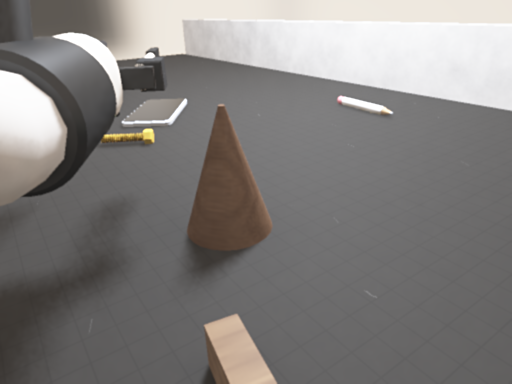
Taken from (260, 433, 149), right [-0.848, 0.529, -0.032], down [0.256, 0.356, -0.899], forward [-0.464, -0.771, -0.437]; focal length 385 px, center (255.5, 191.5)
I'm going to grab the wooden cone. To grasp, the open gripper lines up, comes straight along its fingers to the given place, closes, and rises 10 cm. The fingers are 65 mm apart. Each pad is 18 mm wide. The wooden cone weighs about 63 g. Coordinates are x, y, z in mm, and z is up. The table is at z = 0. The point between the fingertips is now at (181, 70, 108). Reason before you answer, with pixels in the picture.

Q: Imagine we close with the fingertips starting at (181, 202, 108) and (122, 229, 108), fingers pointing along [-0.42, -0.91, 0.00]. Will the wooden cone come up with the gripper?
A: Open fingertips: (165, 83) and (272, 77)
Their height above the table: 108 mm
Way in: clear.
Between the pads: nothing. They close 25 mm to the side of it.
Answer: No.
